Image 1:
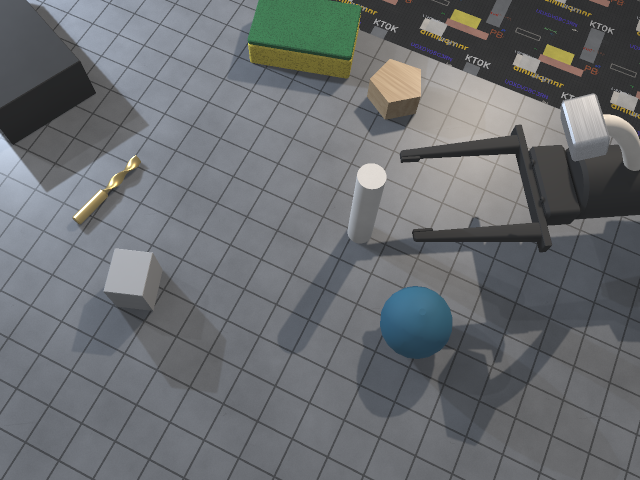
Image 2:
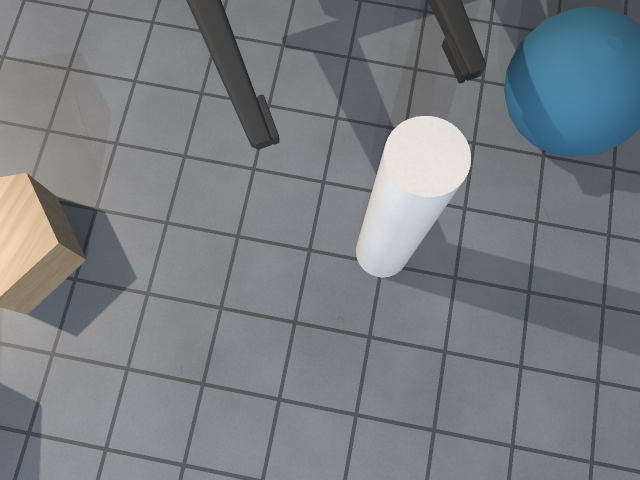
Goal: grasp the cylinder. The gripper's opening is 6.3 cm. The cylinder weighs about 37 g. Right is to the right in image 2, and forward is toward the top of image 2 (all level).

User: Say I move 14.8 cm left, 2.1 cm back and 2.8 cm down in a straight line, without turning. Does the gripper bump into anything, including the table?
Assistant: No.
